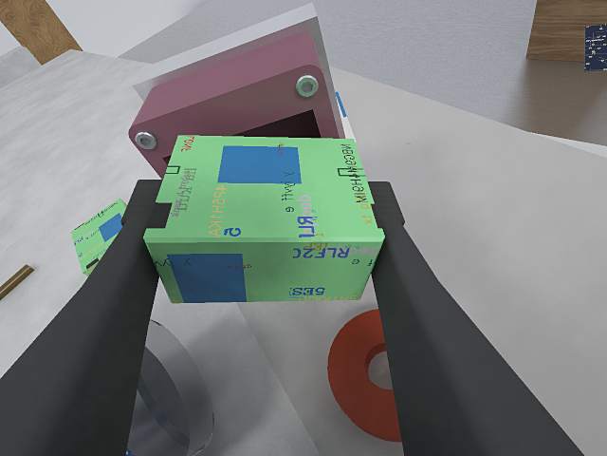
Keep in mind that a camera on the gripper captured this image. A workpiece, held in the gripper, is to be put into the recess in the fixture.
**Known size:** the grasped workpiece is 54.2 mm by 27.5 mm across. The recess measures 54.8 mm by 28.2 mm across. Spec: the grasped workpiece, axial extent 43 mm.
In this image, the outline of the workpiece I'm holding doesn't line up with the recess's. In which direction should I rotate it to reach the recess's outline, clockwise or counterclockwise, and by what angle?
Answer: Counterclockwise, 21°.
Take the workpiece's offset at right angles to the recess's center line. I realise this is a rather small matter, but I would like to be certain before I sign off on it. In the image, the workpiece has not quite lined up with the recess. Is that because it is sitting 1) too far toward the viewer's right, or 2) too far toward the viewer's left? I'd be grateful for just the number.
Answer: 1
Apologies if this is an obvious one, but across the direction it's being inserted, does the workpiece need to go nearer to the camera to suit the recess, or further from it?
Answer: further
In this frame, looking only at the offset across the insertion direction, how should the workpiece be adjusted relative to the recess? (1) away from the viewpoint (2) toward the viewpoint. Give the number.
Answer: 1
